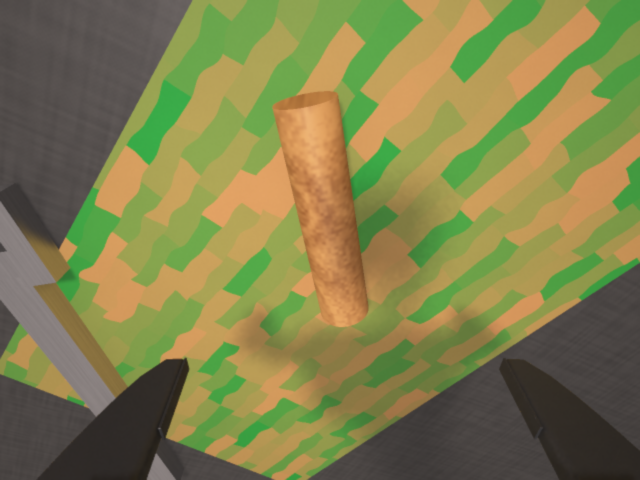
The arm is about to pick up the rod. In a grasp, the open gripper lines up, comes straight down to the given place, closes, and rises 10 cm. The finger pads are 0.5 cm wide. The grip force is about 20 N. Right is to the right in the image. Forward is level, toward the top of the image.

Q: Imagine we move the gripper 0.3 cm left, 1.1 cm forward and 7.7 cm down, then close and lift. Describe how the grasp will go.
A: It's held firmly, and lifts cleanly.

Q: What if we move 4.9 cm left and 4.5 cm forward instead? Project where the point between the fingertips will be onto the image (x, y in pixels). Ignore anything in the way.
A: (153, 241)

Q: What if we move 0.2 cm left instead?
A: (338, 363)
